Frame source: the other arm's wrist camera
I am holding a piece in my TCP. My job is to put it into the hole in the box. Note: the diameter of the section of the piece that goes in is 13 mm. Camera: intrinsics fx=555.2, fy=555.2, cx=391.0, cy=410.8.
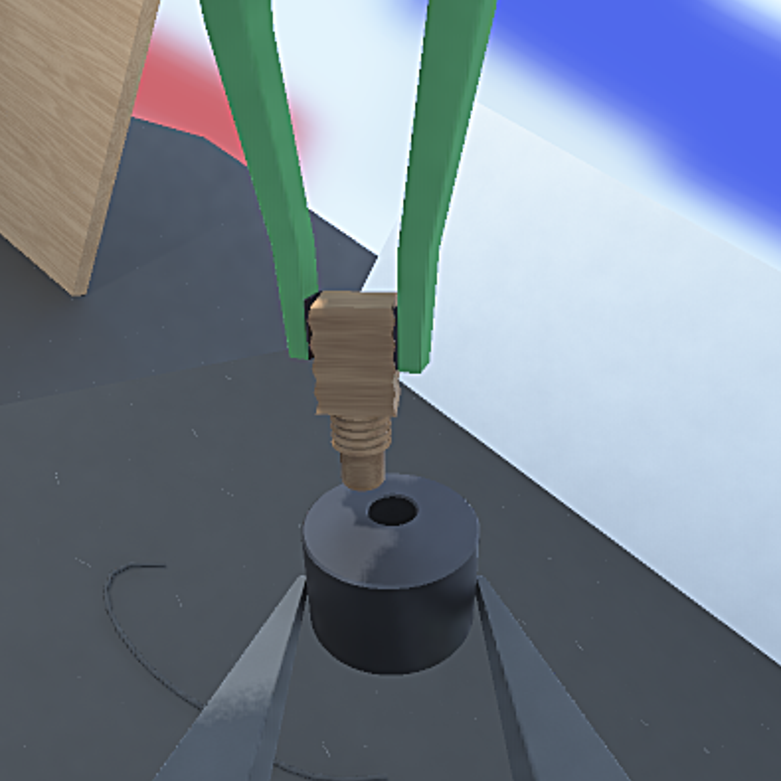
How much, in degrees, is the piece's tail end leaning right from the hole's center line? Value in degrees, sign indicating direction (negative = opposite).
0
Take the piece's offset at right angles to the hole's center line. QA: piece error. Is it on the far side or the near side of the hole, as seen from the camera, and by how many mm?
Far side, 1.8 mm
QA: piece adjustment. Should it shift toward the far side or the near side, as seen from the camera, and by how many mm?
Near side, 1.8 mm
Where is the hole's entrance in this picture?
(392, 509)
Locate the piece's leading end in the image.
(363, 479)
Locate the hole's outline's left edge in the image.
(368, 510)
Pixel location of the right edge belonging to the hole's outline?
(416, 508)
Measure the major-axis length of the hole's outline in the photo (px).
48 px
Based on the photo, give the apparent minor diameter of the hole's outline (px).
30 px
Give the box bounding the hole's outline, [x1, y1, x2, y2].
[368, 494, 416, 524]
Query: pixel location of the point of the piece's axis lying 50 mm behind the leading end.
(356, 317)
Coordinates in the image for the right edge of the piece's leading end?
(383, 478)
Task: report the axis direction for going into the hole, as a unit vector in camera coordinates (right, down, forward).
[0.01, 0.89, 0.46]
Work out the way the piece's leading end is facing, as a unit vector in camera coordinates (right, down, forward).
[0.01, 0.89, 0.46]
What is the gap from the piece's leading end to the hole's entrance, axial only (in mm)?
10.1 mm
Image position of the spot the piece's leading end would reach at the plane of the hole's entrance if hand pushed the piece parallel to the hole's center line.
(364, 506)
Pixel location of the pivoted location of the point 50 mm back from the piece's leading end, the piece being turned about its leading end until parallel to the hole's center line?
(356, 317)
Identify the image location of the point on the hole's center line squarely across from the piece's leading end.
(391, 481)
